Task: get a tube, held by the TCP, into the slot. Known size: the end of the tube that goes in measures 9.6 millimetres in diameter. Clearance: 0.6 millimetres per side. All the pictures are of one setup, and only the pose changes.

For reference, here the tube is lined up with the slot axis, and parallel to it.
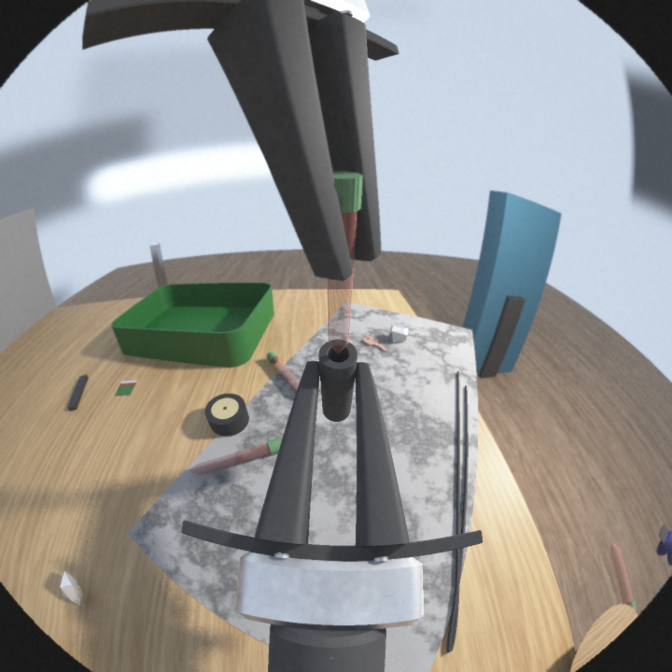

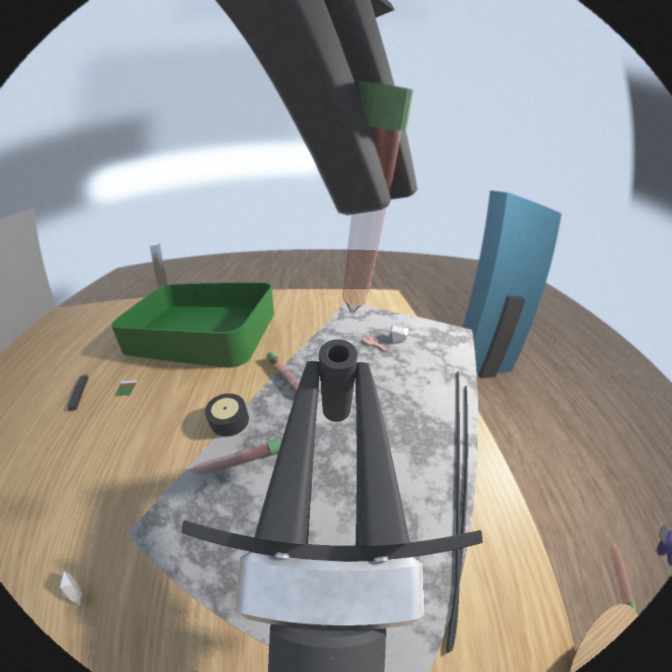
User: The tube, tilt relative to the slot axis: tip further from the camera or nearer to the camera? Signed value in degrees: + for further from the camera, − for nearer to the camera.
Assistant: 9
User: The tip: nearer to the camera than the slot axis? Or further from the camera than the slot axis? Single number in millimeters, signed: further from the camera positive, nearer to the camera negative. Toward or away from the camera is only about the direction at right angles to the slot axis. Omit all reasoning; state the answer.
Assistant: -0.8
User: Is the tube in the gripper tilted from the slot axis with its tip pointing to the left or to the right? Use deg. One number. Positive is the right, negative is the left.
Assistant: -3
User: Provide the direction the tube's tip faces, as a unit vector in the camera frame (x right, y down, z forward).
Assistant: [-0.05, 0.55, 0.83]

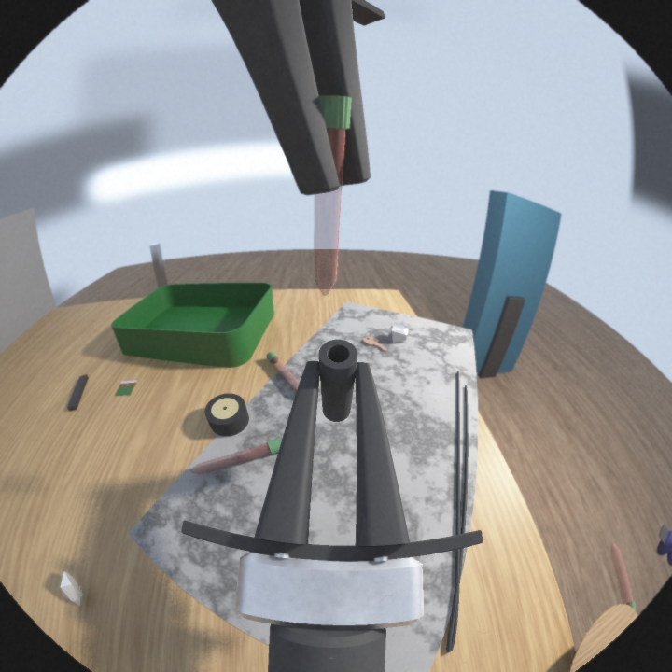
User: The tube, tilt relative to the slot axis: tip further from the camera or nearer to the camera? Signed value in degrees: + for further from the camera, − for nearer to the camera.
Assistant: 2
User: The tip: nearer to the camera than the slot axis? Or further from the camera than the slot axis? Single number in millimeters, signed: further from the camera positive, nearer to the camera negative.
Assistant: 12.8
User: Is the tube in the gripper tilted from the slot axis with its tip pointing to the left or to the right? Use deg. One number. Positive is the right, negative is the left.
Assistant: -2
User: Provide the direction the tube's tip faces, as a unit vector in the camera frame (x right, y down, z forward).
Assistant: [-0.04, 0.66, 0.75]

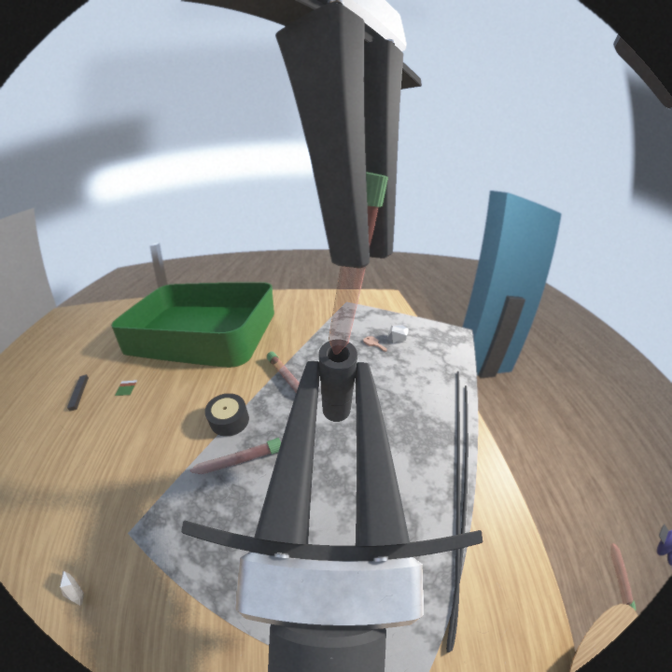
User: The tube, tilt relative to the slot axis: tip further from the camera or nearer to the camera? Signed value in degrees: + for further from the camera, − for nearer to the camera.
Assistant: -8
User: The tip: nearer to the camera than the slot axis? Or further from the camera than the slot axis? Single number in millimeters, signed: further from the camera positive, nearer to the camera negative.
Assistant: -1.2
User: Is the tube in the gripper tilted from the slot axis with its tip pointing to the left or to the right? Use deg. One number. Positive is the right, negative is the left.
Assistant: -7
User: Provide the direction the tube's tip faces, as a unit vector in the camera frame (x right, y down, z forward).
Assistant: [-0.14, 0.77, 0.63]

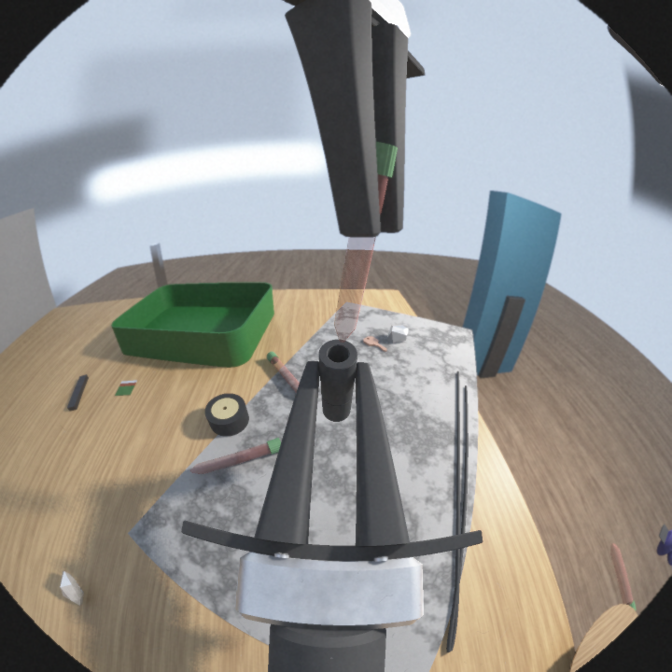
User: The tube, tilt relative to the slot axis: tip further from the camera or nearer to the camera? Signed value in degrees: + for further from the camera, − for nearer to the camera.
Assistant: -10
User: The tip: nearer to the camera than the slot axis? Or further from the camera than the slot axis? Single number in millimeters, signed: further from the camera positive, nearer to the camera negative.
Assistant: -3.0
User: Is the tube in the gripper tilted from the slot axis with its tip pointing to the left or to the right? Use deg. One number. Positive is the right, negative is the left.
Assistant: -7
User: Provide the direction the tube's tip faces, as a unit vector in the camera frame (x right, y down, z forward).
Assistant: [-0.14, 0.79, 0.60]

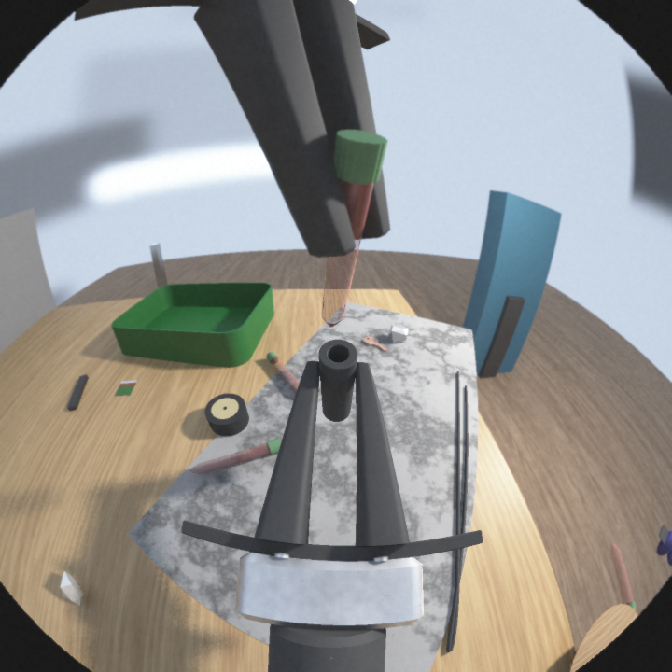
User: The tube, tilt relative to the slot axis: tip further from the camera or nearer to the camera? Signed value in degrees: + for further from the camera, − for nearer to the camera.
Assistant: 12
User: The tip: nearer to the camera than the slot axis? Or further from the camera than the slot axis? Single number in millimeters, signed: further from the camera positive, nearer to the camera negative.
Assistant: 2.9
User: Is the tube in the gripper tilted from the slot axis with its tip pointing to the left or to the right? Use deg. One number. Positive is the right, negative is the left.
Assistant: -5
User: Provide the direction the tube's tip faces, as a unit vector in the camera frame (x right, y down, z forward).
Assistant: [-0.10, 0.50, 0.86]

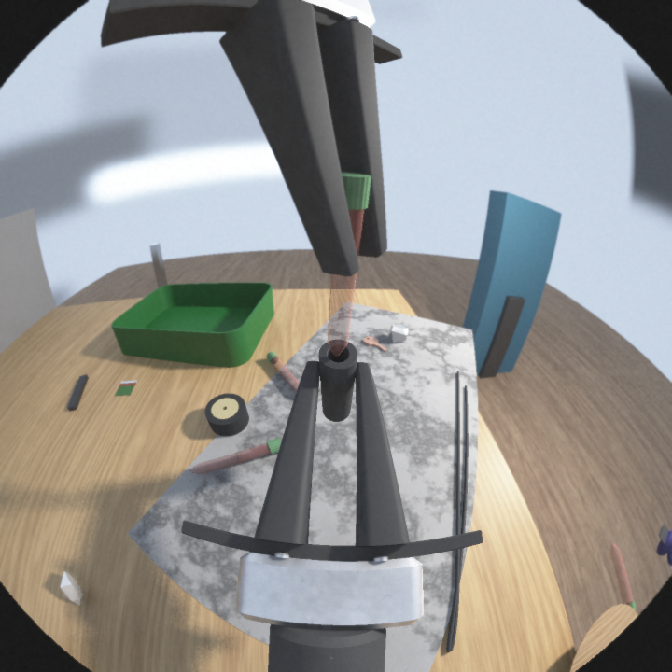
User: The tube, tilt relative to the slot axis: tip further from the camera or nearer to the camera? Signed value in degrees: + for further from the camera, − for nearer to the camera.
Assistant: -5
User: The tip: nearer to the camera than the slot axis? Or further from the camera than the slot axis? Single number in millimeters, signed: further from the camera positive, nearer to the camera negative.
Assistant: -1.5
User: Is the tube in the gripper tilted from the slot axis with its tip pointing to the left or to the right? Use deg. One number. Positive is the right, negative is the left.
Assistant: -3
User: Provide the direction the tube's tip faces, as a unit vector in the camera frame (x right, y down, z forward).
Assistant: [-0.06, 0.74, 0.68]

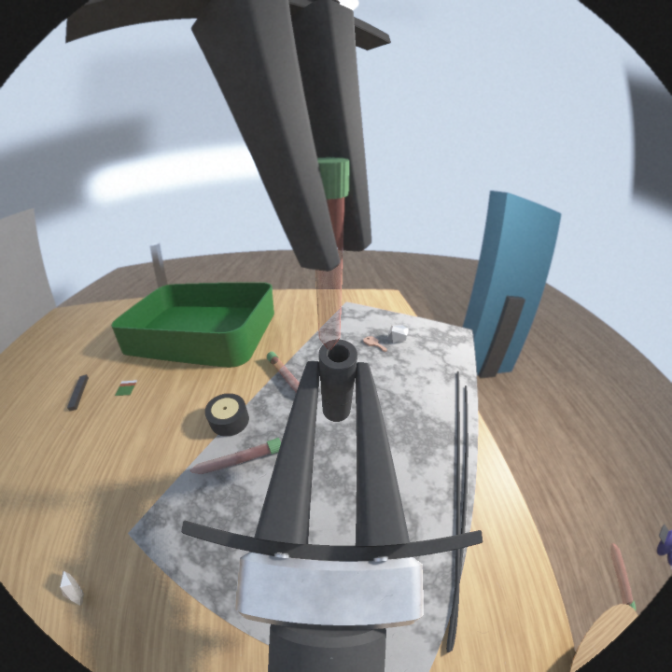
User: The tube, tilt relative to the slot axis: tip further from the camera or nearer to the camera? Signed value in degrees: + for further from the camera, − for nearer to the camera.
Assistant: 0
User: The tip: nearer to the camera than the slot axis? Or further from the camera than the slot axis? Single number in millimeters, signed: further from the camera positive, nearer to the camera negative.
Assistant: -2.1
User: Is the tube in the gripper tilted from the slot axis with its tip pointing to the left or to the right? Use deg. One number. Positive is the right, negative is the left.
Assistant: 0
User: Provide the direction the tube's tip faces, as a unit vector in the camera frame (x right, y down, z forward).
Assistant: [0.00, 0.68, 0.73]
